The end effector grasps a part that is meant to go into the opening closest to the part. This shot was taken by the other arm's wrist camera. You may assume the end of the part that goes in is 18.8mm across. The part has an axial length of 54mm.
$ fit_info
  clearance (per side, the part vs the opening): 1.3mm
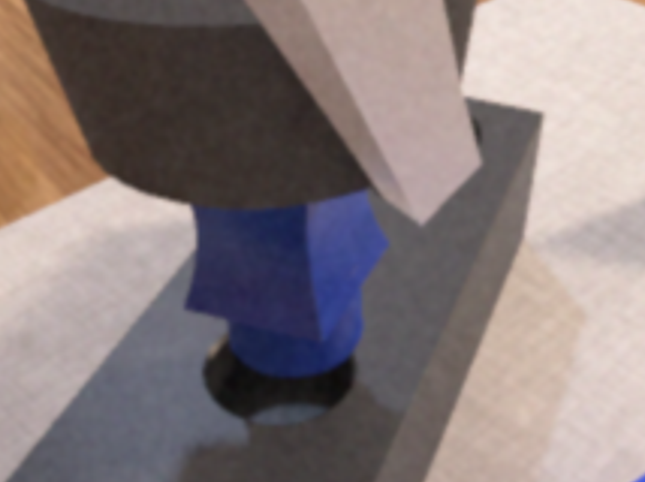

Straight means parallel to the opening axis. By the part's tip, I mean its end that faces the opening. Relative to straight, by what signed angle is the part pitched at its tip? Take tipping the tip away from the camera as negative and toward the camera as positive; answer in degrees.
+4°
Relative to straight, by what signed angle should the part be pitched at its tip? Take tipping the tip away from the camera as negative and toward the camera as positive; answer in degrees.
-4°
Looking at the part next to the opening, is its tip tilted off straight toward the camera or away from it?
Its tip is tilted off toward the camera.
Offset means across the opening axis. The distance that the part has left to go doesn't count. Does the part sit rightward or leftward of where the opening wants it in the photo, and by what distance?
Rightward, 3 mm
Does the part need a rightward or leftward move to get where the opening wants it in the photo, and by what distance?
Leftward, 3 mm
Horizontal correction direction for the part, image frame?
left
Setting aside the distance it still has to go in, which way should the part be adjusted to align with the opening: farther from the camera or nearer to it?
Farther
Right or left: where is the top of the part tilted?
left
